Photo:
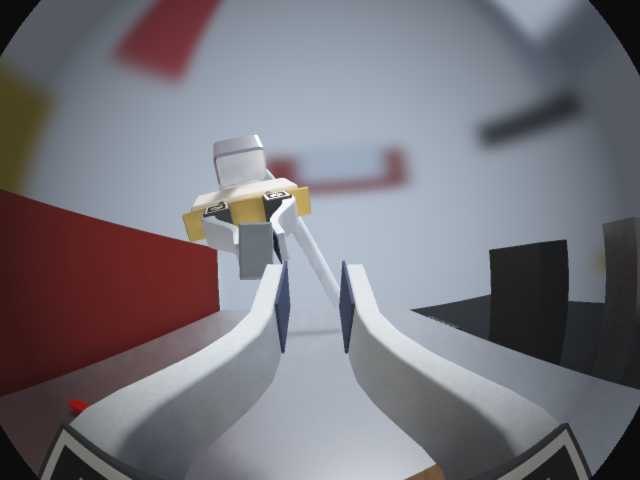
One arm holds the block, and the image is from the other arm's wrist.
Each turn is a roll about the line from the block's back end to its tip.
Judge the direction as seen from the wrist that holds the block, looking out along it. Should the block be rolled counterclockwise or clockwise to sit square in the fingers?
clockwise
